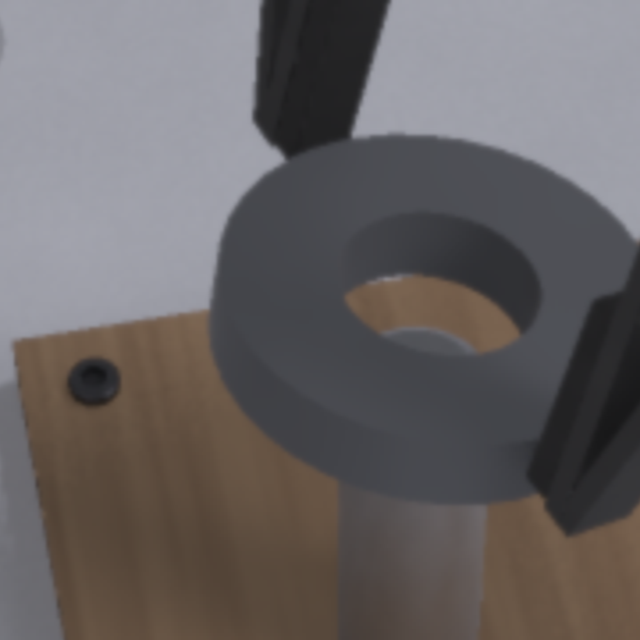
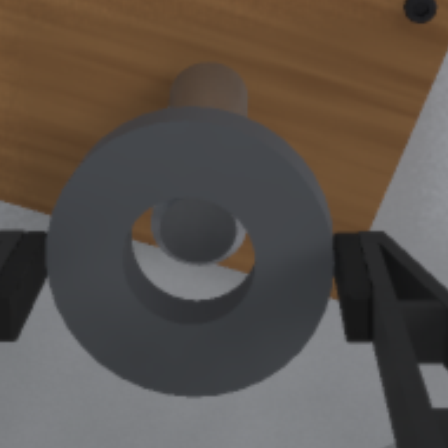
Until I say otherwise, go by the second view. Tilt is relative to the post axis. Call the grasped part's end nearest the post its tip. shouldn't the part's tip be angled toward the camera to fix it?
yes
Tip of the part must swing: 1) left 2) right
1
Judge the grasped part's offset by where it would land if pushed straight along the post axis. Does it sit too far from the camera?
No.
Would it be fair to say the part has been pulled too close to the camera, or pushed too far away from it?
pulled
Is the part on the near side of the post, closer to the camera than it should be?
Yes
